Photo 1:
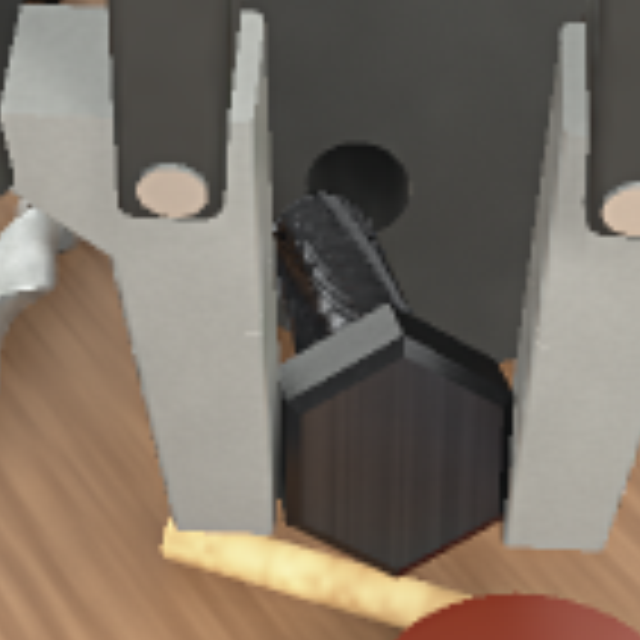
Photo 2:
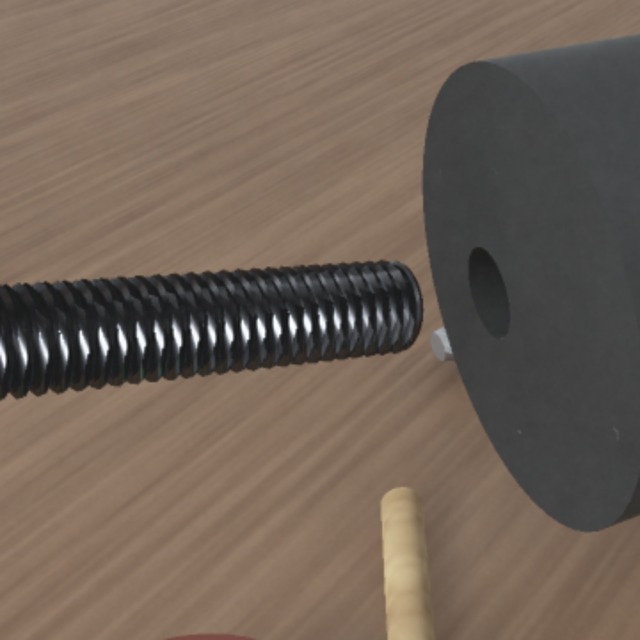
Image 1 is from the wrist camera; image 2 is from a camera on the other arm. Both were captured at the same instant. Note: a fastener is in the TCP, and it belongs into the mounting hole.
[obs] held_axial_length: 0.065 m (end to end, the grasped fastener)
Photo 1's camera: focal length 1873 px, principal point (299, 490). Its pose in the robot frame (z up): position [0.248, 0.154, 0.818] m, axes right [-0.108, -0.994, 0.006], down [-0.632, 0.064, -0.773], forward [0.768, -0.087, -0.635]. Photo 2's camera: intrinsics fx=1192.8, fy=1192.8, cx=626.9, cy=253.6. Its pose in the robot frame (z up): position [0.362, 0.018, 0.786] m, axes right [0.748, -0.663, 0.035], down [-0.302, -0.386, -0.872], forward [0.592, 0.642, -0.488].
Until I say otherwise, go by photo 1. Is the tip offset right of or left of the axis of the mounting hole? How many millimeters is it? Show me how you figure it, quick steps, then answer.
Tip at (320, 242), mounting hole at (357, 189)
Gap along the axis ≈ 10.7 mm
Pushed straight in, it lands at (325, 193)
Its miss has a component of 31.1 px left
Scale that way ≈ 8.54 px/mm
Offset = 31.1 / 8.54 = 3.6 mm
=> 3.6 mm left
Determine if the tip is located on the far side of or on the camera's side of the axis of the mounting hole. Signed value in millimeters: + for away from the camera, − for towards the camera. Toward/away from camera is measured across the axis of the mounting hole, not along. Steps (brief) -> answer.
Photo 1: tip at (320, 242), mounting hole at (357, 189)
Photo 2: tip at (399, 305), mounting hole at (488, 293)
Let g be the gap along the axis, d the offset away from photo 1's camera, and s the offset to the right in photo 1
s ≈ -3.6 mm
In photo 1 it looks 6.2 mm out along the axis: 0.5 g + 0.86 d + 0.01 s = 6.2
In photo 2 it looks 11.3 mm out along the axis: 0.93 g + 0.22 d - 0.29 s = 11.3
Solving: g = 10.8 mm, d = 1.0 mm
=> 1.0
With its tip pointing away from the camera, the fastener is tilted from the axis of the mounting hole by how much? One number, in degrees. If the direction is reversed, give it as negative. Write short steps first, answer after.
Tip at (320, 242)
50 mm back along its center line: (377, 399)
If it were straight, that would be at (288, 529)
The difference has a component of 121.3 px towards the camera
At about 8.63 px/mm, that's 121.3 / 8.63 = 14.1 mm
Its rear end leans asin(14.1 / 50) = 16° that way, so its tip points away from the camera
=> 16
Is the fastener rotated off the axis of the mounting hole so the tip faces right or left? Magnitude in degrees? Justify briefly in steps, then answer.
Tip at (320, 242)
50 mm back along its center line: (377, 399)
If it were straight, that would be at (288, 529)
The difference has a component of 74.8 px right
At about 11.06 px/mm, that's 74.8 / 11.06 = 6.8 mm
Its rear end leans asin(6.8 / 50) = 8° that way, so its tip points left
=> 8 degrees left
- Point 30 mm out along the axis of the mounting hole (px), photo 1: (345, 335)
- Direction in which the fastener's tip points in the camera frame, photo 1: [-0.09, -0.40, 0.91]
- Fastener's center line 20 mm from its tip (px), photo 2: (251, 319)
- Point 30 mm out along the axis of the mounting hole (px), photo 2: (255, 356)
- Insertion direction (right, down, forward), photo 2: [0.85, -0.23, 0.47]
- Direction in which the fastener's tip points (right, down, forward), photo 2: [0.72, -0.05, 0.69]
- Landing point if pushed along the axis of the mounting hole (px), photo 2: (476, 285)
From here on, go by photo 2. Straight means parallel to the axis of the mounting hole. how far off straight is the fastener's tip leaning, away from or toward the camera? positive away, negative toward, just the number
+16°
